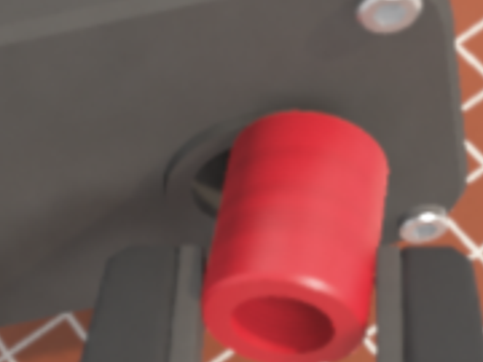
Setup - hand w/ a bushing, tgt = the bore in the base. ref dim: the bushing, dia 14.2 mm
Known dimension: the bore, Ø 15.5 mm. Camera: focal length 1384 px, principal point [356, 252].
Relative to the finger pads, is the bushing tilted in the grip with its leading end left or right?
right
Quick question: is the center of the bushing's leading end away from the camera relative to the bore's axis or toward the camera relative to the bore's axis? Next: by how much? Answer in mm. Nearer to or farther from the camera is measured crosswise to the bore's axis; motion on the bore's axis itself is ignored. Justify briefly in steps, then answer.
Leading end at [309, 164], bore at [272, 183]
Gap along the axis ≈ 2.2 mm
Pushed straight in, it lands at [305, 144]
Its miss has a component of 32.6 px toward the camera
Scale that way ≈ 5.87 px/mm
Offset = 32.6 / 5.87 = 5.6 mm
Answer: toward, 5.6 mm
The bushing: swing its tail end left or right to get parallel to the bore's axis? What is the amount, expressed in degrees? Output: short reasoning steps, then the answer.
Leading end at [309, 164]
10 mm back along its center line: [294, 253]
If it were straight, that would be at [326, 259]
The difference has a component of 30.5 px left
At about 11.53 px/mm, that's 30.5 / 11.53 = 2.6 mm
Its tail end leans asin(2.6 / 10) = 15° that way, so its leading end points right
Answer: right, 15°
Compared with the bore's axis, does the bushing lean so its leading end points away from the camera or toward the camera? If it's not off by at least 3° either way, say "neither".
away
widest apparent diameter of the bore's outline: 163 px
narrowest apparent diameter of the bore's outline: 87 px
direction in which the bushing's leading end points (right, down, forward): [0.11, -0.80, 0.59]
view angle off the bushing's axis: 51°
